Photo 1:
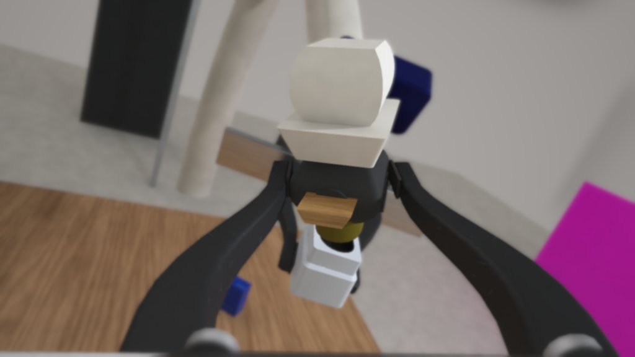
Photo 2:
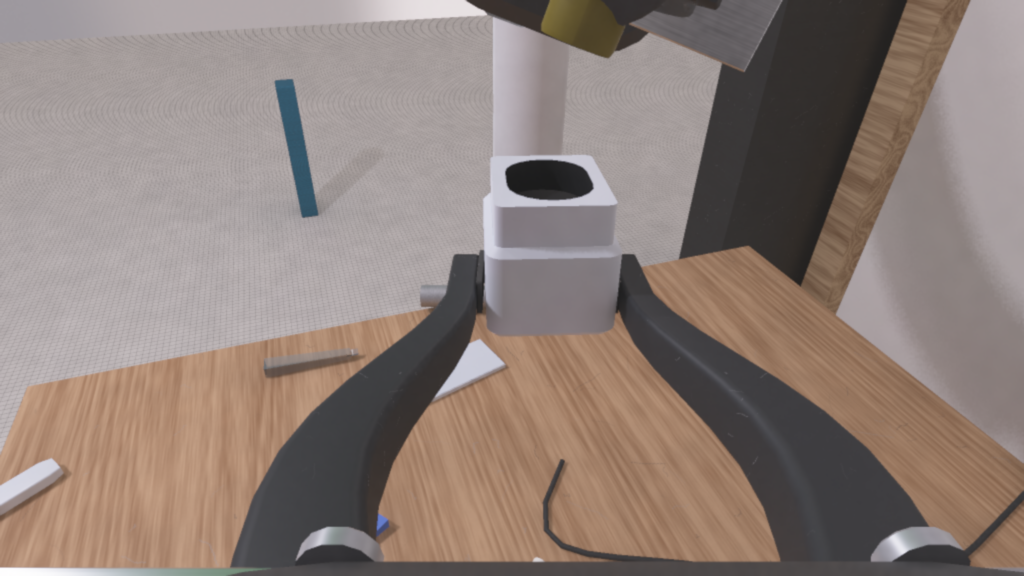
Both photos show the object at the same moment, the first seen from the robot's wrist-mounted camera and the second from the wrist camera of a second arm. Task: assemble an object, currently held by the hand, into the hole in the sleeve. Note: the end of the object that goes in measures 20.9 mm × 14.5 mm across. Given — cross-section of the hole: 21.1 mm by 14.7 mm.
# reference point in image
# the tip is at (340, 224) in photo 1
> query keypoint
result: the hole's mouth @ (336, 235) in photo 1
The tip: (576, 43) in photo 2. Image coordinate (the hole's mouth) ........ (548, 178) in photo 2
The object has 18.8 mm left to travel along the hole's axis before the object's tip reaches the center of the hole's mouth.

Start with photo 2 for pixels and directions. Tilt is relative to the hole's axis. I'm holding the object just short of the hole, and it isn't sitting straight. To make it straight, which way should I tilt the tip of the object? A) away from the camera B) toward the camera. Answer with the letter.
A
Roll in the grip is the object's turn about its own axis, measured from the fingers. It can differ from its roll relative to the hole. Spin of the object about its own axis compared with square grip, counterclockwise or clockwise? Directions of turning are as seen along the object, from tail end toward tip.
clockwise
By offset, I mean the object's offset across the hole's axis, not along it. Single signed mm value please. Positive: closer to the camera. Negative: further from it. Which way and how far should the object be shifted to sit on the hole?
24.1
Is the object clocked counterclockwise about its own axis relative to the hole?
no
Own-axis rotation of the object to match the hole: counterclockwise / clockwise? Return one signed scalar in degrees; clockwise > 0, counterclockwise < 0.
-15.0
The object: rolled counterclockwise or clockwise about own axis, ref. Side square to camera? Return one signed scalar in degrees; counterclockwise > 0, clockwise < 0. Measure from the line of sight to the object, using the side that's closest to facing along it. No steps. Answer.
-4.1
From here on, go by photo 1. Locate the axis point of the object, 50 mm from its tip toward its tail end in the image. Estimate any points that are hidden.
(347, 64)
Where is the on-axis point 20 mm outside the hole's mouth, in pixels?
(356, 194)
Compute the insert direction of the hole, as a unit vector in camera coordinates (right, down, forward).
[-0.35, 0.84, 0.41]
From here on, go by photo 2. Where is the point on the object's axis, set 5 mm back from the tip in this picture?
(587, 16)
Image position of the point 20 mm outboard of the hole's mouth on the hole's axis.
(552, 56)
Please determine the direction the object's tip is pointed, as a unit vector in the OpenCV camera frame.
[-0.35, 0.83, 0.44]
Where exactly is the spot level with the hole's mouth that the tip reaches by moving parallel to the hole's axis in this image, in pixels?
(571, 139)
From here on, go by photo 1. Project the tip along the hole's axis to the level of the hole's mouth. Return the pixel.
(319, 268)
